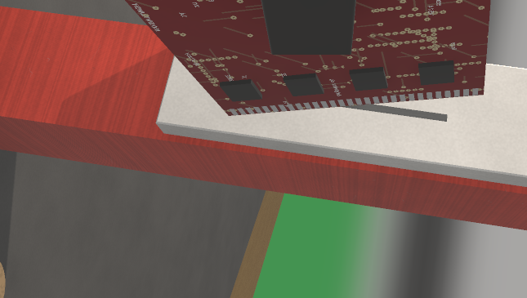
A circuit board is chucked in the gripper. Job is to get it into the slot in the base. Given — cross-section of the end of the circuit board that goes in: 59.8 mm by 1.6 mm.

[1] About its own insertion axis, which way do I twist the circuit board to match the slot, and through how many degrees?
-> Clockwise, through 10 degrees.
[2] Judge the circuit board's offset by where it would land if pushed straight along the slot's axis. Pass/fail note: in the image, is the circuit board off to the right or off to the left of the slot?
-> Off to the right
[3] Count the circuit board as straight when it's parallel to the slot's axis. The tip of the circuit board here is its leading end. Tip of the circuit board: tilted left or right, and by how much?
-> Right by 9°
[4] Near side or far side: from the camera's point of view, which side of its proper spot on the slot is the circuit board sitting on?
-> Near side
